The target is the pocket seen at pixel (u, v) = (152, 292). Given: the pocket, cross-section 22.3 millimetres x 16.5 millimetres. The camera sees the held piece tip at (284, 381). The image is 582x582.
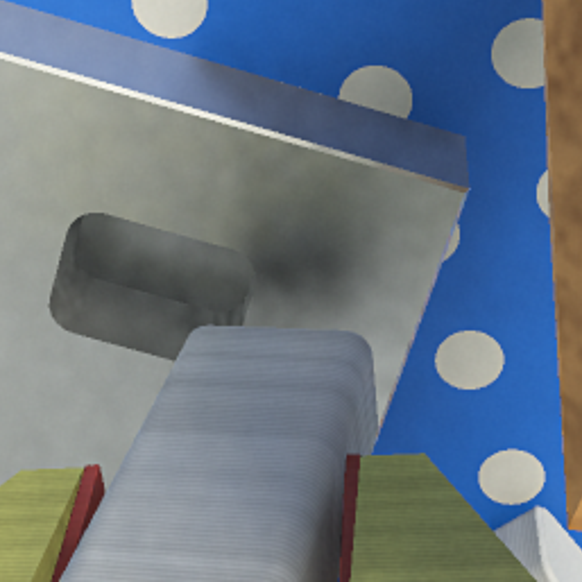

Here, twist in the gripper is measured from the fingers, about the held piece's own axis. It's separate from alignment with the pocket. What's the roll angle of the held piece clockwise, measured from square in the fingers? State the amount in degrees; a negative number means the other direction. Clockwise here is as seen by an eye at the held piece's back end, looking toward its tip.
0
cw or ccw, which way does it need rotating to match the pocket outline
cw
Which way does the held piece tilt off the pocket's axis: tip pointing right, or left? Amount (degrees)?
right, 8 degrees
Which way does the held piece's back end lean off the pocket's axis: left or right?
left
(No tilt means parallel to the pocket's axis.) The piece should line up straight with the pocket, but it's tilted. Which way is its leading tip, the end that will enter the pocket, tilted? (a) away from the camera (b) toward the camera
b
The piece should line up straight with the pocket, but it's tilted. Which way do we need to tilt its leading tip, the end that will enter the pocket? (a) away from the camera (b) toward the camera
a
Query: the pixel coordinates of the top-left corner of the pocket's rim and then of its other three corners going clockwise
(73, 204), (263, 258), (226, 375), (42, 325)
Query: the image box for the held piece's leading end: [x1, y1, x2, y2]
[192, 326, 374, 436]
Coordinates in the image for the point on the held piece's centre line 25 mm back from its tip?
(220, 544)
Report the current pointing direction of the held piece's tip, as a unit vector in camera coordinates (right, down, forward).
[0.16, -0.36, 0.92]
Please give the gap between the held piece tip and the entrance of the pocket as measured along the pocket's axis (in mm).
11 mm
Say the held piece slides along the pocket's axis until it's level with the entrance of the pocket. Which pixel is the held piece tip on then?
(292, 327)
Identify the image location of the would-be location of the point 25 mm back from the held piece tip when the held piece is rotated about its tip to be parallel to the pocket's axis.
(259, 541)
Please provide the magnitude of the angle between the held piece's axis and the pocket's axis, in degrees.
8 degrees
